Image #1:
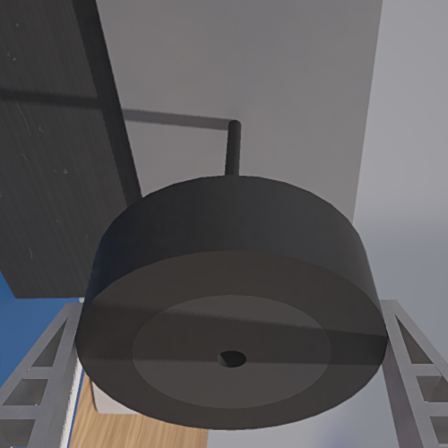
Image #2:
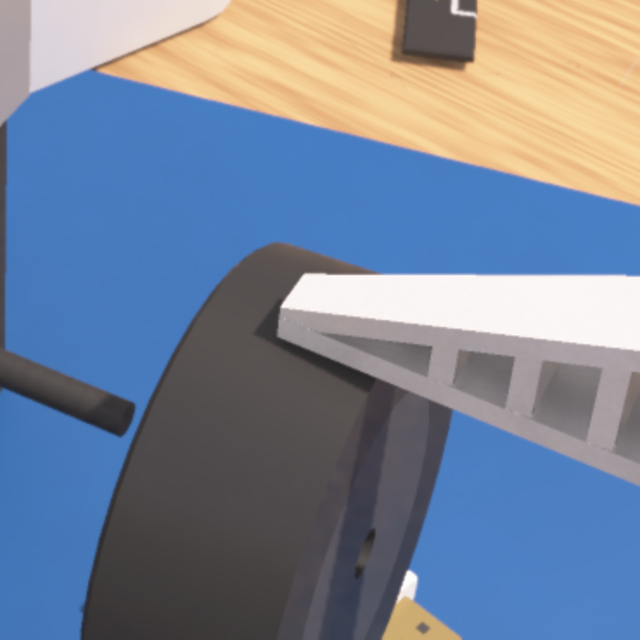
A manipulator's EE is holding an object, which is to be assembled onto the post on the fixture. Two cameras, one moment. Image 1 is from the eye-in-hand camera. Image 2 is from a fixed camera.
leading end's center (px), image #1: (230, 282)
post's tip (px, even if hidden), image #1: (226, 264)
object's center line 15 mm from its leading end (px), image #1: (231, 341)
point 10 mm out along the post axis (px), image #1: (224, 296)
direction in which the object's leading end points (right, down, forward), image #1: [0.00, -0.71, 0.70]
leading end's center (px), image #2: (197, 489)
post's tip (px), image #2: (126, 419)
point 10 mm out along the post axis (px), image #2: (207, 453)
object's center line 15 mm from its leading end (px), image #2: (329, 539)
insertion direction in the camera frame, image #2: [-0.87, -0.32, 0.37]
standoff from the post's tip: 12.0 mm
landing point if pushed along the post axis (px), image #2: (98, 447)
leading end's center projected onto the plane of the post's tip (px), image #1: (232, 242)

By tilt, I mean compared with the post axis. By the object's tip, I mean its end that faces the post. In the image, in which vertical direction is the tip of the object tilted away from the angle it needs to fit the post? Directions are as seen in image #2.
Down

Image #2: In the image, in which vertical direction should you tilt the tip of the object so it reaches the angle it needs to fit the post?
Up

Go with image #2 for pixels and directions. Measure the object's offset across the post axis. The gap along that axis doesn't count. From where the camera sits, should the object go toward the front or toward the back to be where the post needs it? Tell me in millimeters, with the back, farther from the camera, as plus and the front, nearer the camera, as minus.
+6.0 mm

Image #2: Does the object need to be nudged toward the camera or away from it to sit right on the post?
Away from it

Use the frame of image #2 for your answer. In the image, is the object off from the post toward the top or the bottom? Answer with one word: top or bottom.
bottom

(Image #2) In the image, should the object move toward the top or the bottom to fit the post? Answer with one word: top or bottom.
top

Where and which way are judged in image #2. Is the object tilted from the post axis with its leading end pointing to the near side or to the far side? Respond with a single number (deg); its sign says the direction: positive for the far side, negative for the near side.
2

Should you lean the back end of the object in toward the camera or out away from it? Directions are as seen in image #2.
away
